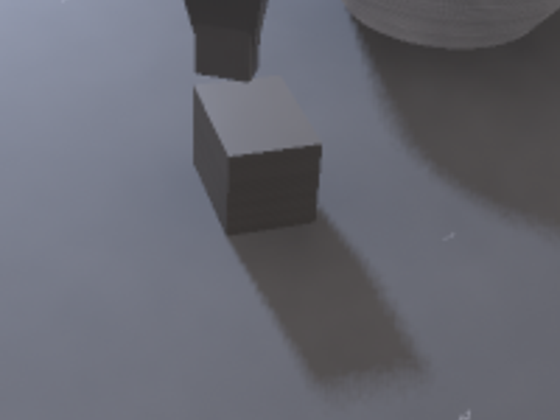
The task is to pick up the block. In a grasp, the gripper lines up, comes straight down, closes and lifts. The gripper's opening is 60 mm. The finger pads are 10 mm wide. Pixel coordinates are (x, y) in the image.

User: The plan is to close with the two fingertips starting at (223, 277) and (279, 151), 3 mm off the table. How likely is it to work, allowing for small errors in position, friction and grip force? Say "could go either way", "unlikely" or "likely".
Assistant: unlikely
